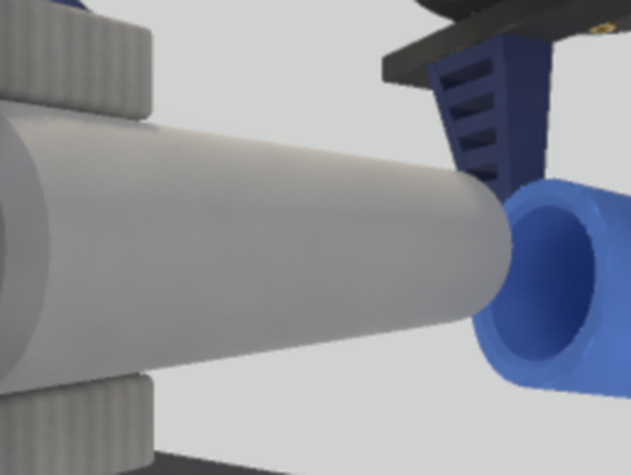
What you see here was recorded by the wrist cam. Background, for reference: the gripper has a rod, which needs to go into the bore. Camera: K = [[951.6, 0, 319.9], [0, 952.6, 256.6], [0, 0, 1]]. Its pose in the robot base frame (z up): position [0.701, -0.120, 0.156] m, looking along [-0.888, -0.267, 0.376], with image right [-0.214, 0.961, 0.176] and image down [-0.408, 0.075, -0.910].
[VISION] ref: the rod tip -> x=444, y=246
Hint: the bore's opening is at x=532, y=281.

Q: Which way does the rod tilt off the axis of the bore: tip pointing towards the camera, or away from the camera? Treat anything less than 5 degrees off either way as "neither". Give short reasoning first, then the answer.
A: If it were straight, the rod would be seen about 56° from end-on
It's seen about 26° from end-on
Its back end leans 56 - 26 = 30° towards the camera, so its tip points away from the camera
Answer: away
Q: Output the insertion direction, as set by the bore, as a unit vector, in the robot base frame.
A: [-0.65, 0.73, 0.19]
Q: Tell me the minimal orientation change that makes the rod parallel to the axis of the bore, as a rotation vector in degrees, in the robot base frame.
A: [-15, -6, -26]
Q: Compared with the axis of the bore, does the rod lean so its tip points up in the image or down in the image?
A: up
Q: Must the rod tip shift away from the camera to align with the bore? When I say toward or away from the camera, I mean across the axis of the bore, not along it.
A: no
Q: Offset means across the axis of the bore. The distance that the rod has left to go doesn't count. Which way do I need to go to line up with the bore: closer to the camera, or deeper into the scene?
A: Closer to the camera.
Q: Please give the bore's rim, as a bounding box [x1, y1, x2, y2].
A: [483, 204, 589, 360]
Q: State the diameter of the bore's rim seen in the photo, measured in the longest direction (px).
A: 157 px
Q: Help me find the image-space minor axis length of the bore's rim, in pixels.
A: 103 px
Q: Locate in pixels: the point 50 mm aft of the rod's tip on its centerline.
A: x=231, y=246
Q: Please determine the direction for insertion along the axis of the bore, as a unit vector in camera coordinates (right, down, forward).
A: [0.88, 0.14, 0.45]
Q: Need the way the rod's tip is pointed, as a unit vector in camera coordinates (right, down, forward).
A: [0.55, -0.01, 0.84]
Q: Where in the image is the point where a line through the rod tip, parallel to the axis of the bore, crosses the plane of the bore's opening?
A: x=530, y=261
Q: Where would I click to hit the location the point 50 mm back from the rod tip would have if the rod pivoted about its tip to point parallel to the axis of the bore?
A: x=111, y=185
